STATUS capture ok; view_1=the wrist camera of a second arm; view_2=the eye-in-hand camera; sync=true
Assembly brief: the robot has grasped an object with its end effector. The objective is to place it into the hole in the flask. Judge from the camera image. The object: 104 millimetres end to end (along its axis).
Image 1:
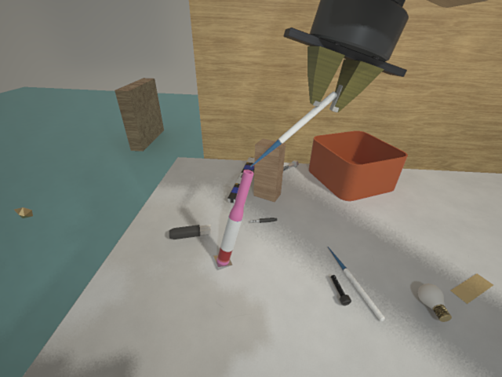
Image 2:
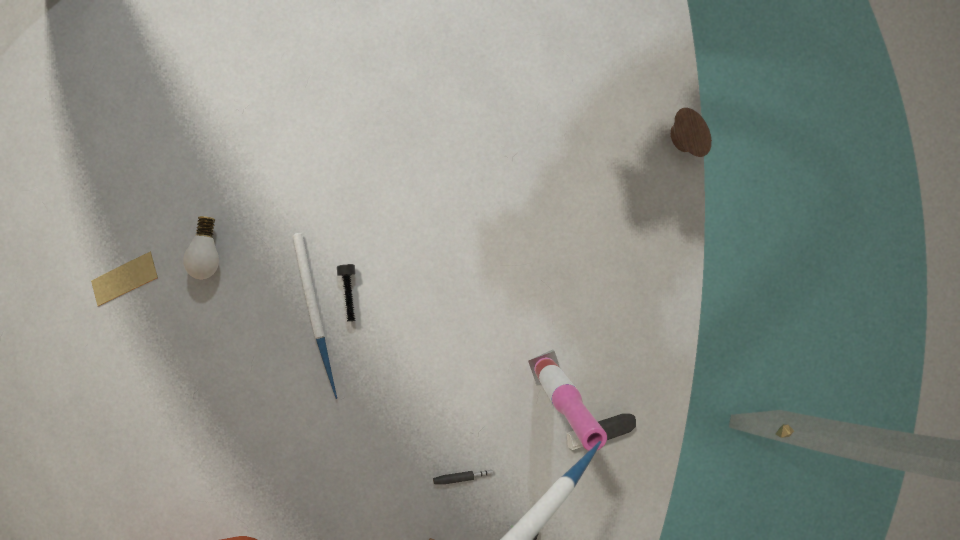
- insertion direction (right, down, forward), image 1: [-0.28, 0.86, 0.43]
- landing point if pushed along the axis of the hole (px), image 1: [248, 172]
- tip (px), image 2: [600, 442]
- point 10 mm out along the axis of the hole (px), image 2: [601, 449]

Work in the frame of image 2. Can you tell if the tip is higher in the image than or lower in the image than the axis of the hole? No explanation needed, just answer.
higher

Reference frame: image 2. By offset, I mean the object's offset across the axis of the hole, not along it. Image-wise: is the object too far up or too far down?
Too far up
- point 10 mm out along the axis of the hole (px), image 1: [251, 163]
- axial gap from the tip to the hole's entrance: 6.5 mm
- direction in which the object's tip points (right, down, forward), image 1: [-0.75, 0.61, 0.27]
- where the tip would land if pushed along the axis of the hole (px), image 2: [595, 435]
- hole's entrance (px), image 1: [248, 172]
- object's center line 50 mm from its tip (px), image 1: [288, 133]

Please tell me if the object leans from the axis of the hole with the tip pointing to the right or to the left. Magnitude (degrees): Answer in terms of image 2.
right, 32°

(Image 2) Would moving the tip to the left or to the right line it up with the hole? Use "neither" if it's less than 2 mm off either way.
neither

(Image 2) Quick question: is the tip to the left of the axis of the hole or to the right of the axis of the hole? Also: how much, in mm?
right, 0.2 mm
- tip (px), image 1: [250, 167]
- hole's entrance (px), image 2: [594, 440]
